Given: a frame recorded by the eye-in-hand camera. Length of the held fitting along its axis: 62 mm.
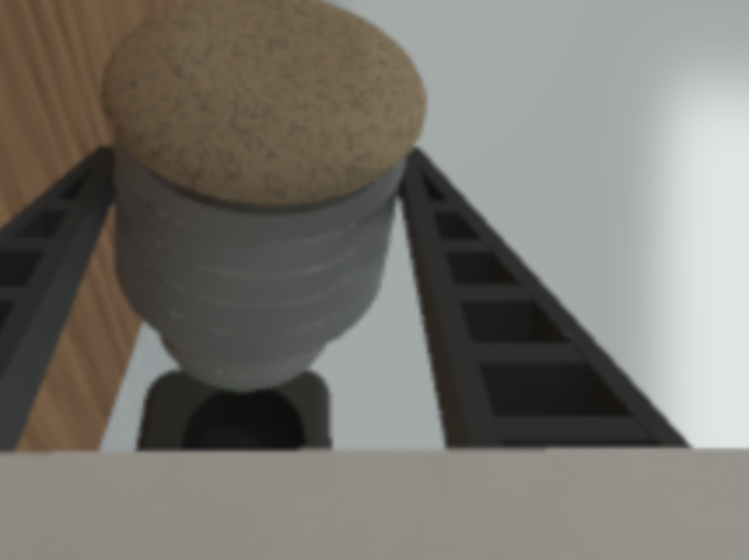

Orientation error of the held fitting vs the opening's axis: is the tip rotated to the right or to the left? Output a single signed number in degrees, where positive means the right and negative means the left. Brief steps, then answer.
Tip at (241, 352)
50 mm back along its center line: (264, 116)
If it were straight, that would be at (233, 122)
The difference has a component of 31.3 px to the right
At about 6.97 px/mm, that's 31.3 / 6.97 = 4.5 mm
Its tail end leans asin(4.5 / 50) = 5° that way, so its tip points to the left
So: -5
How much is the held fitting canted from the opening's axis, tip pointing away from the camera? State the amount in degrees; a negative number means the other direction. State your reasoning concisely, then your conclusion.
Tip at (241, 352)
50 mm back along its center line: (264, 116)
If it were straight, that would be at (233, 122)
The difference has a component of 5.5 px further from the camera
At about 4.5 px/mm, that's 5.5 / 4.5 = 1.2 mm
Its tail end leans asin(1.2 / 50) = 1° that way, so its tip points nearer to the camera
So: -1
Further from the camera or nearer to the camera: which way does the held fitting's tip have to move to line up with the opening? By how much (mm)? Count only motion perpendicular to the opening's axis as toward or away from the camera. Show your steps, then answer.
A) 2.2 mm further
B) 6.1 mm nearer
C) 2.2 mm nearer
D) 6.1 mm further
Tip at (241, 352), opening at (244, 440)
Gap along the axis ≈ 21.1 mm
Pushed straight in, it lands at (243, 428)
Its miss has a component of 11.9 px further from the camera
Scale that way ≈ 5.32 px/mm
Offset = 11.9 / 5.32 = 2.2 mm
So: C
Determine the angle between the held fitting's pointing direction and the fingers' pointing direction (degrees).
76
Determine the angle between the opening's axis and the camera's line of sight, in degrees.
32
